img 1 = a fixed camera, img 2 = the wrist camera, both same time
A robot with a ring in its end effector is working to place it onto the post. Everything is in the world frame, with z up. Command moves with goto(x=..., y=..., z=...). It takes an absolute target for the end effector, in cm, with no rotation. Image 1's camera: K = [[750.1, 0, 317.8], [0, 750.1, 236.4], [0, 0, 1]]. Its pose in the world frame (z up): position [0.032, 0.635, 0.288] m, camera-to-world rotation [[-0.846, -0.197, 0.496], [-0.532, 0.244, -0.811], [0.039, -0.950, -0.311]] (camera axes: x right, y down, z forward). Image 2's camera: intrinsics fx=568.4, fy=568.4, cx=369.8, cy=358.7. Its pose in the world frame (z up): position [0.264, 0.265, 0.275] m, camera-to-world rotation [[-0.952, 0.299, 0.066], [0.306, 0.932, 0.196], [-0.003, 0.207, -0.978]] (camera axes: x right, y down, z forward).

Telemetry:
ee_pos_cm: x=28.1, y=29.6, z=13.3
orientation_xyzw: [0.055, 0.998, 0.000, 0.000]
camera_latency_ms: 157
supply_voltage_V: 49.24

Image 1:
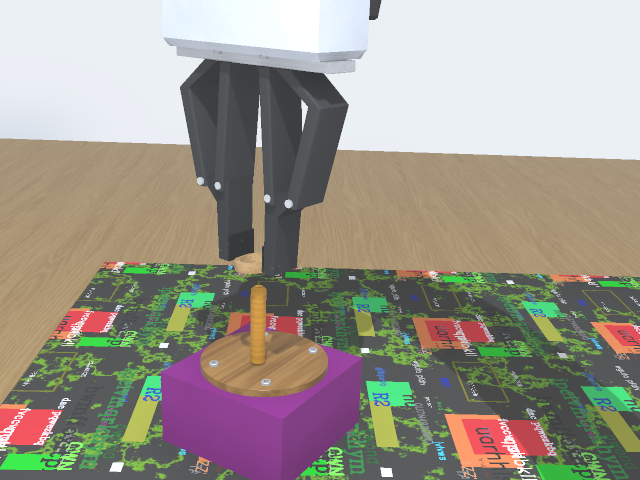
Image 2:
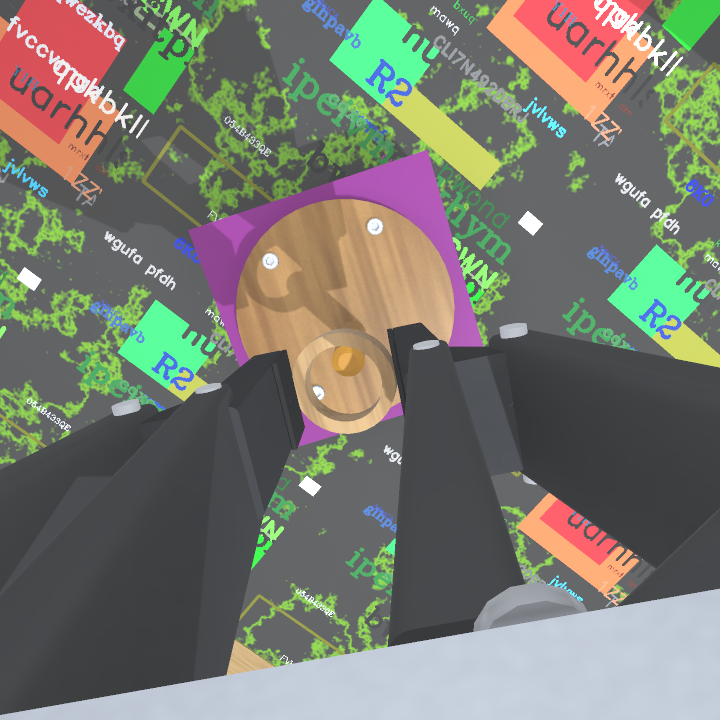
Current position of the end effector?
x=28.1, y=29.6, z=13.3
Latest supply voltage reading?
49.24 V
